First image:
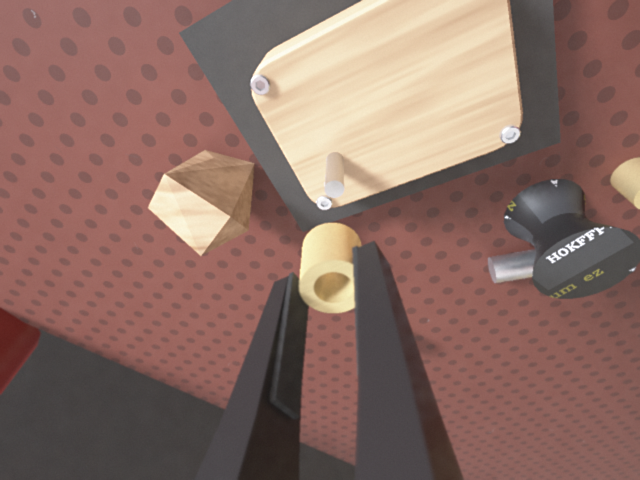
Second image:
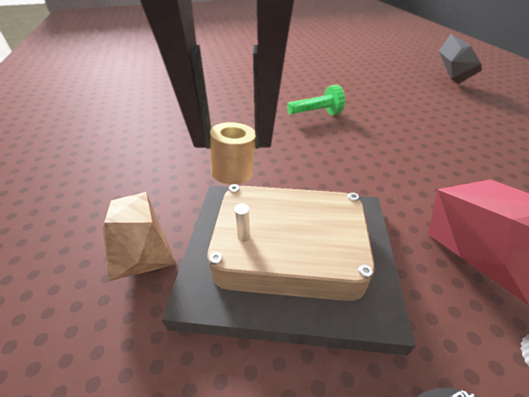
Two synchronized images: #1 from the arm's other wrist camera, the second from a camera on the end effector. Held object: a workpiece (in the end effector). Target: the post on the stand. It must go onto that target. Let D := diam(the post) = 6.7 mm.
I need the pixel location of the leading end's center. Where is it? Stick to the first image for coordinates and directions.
(332, 247)

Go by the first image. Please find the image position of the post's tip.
(334, 189)

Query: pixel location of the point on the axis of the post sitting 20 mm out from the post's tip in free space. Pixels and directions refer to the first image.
(333, 225)

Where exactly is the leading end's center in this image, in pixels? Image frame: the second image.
(231, 172)

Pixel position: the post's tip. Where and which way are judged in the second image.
(241, 208)

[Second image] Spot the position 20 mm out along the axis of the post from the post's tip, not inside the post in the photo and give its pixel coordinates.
(239, 176)

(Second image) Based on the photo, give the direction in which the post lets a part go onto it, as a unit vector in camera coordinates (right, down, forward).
[0.00, 0.72, 0.69]

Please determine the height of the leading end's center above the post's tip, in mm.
25

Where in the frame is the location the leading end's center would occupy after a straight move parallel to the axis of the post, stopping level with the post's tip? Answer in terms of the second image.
(236, 214)

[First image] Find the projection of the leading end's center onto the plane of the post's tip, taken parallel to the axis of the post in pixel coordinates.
(333, 200)

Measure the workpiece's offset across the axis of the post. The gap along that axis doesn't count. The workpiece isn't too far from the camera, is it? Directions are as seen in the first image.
Yes, it is.

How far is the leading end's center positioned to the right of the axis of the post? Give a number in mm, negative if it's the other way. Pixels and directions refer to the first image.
0

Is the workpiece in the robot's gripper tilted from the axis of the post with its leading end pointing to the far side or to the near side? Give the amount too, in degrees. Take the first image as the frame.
7° to the far side

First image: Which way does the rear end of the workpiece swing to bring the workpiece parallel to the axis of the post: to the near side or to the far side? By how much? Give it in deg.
7° to the far side

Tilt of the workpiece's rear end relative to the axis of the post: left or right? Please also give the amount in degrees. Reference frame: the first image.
2° right

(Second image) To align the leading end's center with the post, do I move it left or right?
Right

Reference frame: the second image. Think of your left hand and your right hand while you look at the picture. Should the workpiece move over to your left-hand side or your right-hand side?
It should move over to the right-hand side.
